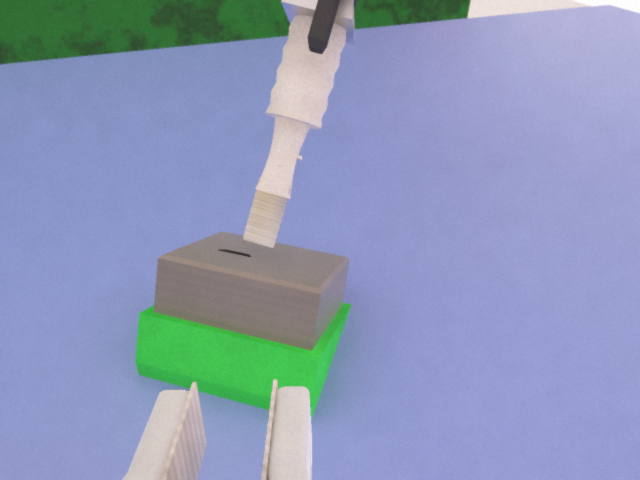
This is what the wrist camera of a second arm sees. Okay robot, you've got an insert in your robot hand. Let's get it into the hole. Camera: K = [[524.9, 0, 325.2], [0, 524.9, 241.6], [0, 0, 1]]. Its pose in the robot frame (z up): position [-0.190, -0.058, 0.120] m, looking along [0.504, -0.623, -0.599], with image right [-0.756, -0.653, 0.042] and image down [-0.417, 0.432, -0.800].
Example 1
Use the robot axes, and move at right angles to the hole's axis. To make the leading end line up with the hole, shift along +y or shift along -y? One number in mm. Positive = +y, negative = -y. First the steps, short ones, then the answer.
Move right ≈ -6.2 mm, along [-0.72, -0.68, -0.14]
Move to the far side ≈ 4.9 mm, along [0.67, -0.63, -0.39]
y: -6.2 × -0.68 + 4.9 × -0.63 = 1.1 mm
Answer: +1.1
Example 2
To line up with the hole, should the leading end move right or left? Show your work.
Leading end at (258, 243), hole at (235, 252)
Gap along the axis ≈ 4.7 mm
Pushed straight in, it lands at (256, 259)
Its miss has a component of 21.7 px right
Scale that way ≈ 3.52 px/mm
Offset = 21.7 / 3.52 = 6.2 mm
Answer: Left
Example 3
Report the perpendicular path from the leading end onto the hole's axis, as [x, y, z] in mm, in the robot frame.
[7.7, 1.1, -1.0]
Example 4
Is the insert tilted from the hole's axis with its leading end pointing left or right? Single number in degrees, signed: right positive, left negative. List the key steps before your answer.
Leading end at (258, 243)
50 mm back along its center line: (307, 70)
If it were straight, that would be at (282, 58)
The difference has a component of 28.0 px right
At about 3.74 px/mm, that's 28.0 / 3.74 = 7.5 mm
Its back end leans asin(7.5 / 50) = 9° that way, so its leading end points left
Answer: -9
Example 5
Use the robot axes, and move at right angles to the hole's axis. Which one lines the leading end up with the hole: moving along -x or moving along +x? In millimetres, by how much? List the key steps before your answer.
Move right ≈ -6.2 mm, along [-0.72, -0.68, -0.14]
Move to the far side ≈ 4.9 mm, along [0.67, -0.63, -0.39]
x: -6.2 × -0.72 + 4.9 × 0.67 = 7.7 mm
Answer: +x, 7.7 mm
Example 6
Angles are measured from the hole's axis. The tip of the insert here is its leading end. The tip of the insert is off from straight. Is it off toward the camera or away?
toward
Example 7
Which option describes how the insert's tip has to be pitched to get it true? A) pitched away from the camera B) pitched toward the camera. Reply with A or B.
A
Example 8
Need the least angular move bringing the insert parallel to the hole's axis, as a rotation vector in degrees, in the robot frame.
[-12, -1, 2]
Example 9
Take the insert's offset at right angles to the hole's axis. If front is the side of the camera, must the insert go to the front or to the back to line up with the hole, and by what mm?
To the back, 4.9 mm.
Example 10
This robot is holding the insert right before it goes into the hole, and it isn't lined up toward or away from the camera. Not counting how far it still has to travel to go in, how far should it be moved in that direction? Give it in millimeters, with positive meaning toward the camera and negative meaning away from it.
-4.9 mm
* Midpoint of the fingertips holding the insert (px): (320, 64)
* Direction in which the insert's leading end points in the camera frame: [-0.28, 0.96, 0.05]
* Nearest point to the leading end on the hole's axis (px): (237, 237)
